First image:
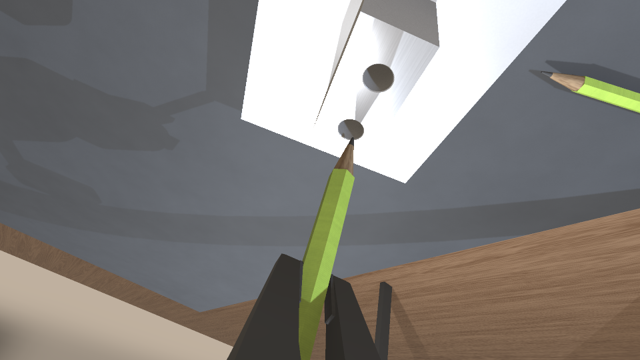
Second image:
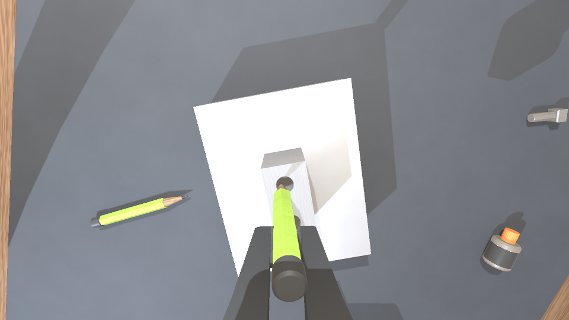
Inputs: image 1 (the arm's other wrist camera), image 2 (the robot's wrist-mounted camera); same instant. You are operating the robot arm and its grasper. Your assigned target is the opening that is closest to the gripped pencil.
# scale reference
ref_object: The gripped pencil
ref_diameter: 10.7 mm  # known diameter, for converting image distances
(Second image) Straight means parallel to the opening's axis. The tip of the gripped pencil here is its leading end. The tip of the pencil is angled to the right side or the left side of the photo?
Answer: It is angled to the left side.

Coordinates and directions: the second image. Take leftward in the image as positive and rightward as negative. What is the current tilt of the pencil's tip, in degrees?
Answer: 2°

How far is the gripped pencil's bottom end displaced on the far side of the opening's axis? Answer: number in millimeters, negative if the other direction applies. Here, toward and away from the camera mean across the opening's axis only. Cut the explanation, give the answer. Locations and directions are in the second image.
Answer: -1.6

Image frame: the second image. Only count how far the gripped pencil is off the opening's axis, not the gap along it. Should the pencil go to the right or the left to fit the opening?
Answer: It should go to the right.

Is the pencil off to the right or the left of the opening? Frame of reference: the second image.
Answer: It's off to the left.

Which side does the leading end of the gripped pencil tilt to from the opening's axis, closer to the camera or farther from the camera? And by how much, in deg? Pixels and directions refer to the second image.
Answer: Farther, 2°

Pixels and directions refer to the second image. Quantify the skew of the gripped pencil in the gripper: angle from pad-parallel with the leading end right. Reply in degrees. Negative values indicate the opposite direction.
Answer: -2
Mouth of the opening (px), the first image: [350, 130]
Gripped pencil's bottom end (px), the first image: [352, 138]
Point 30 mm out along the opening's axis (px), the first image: [339, 178]
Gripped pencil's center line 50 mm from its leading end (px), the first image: [326, 230]
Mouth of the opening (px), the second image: [285, 184]
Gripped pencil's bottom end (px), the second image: [281, 183]
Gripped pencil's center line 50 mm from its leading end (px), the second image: [283, 215]
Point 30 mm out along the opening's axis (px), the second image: [285, 203]
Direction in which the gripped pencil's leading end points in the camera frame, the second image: [-0.05, -0.22, 0.97]
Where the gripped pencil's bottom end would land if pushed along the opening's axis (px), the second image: [281, 182]
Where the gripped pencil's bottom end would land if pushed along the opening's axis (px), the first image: [353, 134]

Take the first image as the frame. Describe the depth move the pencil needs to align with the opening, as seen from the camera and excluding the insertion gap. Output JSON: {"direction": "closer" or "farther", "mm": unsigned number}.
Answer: {"direction": "closer", "mm": 2.4}

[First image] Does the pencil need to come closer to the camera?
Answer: Yes.

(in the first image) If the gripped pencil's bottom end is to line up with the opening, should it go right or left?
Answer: Left
